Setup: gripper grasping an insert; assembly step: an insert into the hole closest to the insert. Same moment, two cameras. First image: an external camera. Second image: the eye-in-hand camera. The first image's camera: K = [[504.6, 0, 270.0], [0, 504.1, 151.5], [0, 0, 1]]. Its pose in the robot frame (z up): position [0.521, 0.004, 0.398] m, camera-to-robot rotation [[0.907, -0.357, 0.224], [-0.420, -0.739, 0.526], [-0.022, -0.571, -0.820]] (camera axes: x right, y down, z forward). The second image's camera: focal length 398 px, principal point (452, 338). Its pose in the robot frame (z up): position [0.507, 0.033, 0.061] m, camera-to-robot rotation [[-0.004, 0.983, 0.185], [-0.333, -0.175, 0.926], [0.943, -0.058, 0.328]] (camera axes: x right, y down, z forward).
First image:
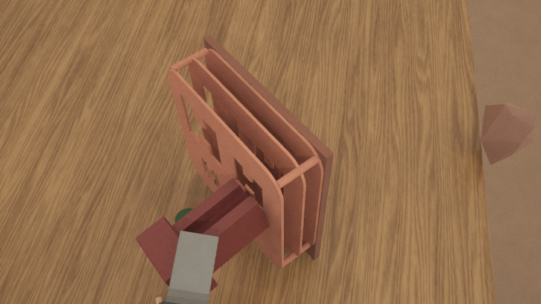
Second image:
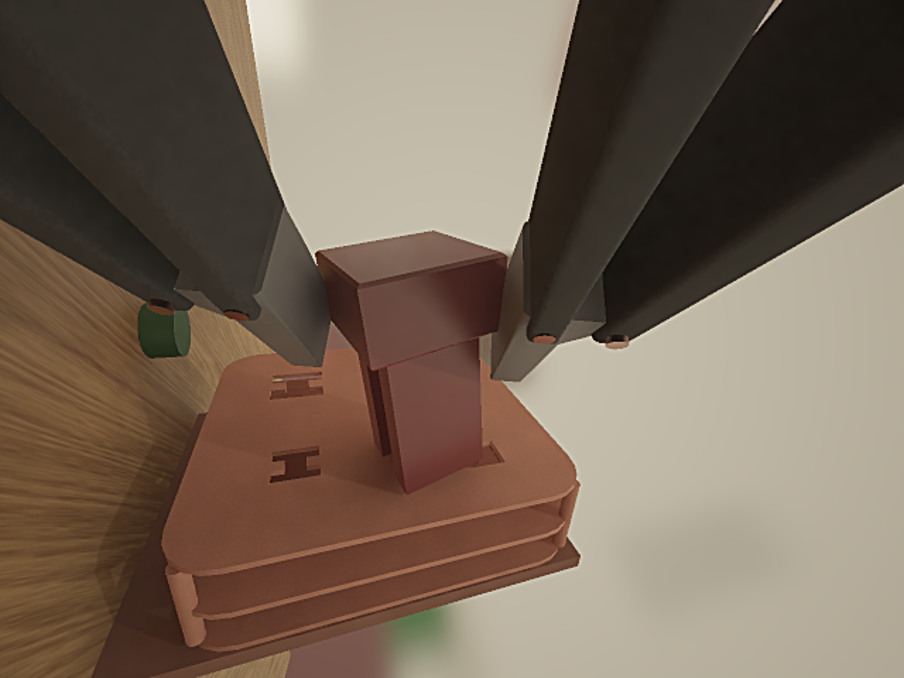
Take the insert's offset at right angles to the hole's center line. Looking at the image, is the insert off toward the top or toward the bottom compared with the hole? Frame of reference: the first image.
It's off toward the bottom of the image.

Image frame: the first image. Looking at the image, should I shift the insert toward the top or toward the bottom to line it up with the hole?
Shift it toward the top of the image.

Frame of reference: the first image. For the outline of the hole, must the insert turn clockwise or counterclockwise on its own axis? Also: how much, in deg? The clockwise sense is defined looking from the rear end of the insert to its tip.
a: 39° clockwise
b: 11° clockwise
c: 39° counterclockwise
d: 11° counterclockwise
b

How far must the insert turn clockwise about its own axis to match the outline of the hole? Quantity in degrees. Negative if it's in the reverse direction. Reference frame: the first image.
11

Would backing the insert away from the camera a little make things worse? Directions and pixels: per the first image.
Yes

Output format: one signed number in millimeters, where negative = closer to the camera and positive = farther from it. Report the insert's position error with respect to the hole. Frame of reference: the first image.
6

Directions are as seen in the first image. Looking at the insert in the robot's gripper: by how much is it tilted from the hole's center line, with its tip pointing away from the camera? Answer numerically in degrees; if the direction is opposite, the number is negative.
-7

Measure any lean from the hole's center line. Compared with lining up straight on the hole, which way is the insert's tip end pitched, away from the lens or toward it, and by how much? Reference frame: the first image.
Toward the lens, 7°

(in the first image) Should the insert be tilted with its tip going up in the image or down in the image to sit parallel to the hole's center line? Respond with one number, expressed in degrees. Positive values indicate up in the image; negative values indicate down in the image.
-5

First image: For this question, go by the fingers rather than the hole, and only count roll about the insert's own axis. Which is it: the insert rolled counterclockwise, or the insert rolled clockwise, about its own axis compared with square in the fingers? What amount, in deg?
Counterclockwise, 31°
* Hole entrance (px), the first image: (247, 184)
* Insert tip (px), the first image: (251, 201)
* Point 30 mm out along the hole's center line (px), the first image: (210, 208)
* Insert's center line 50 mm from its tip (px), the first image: (192, 249)
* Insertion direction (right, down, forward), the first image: [0.79, -0.51, 0.34]
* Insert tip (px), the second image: (426, 450)
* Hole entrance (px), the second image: (447, 440)
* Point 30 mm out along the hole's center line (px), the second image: (453, 373)
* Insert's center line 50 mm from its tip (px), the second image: (412, 327)
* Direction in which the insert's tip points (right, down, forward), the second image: [0.06, 0.89, 0.45]
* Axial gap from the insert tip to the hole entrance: 3 mm
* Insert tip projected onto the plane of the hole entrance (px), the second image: (426, 456)
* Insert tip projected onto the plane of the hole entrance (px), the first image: (254, 199)
